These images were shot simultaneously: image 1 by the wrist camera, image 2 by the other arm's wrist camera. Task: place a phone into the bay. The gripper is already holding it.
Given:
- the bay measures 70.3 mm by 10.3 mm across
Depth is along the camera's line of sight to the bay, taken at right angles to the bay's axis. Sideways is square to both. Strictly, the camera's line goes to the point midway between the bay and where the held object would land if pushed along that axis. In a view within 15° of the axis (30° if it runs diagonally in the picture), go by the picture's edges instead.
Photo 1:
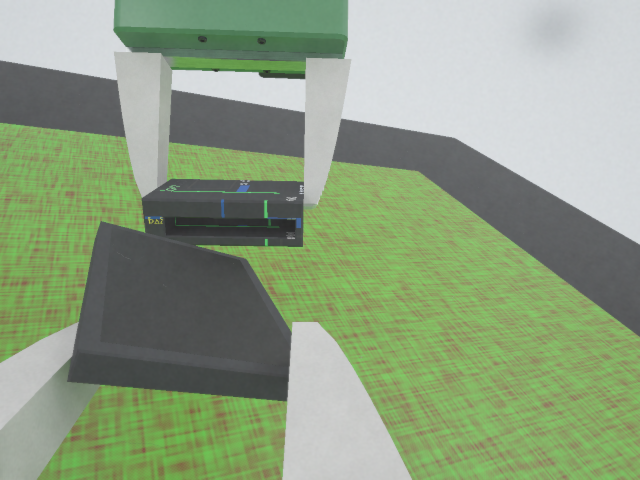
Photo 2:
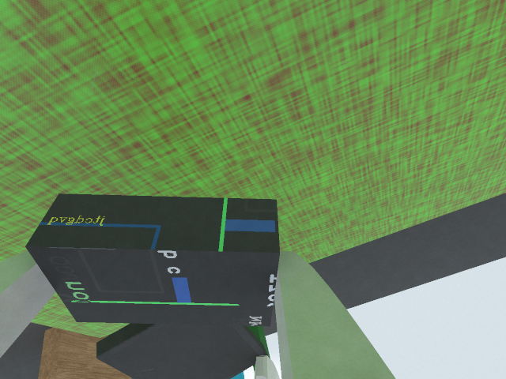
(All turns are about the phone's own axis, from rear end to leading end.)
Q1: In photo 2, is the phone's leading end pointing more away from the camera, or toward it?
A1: Toward
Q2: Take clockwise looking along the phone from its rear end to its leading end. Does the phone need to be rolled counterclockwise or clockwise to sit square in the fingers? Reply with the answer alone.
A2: Counterclockwise
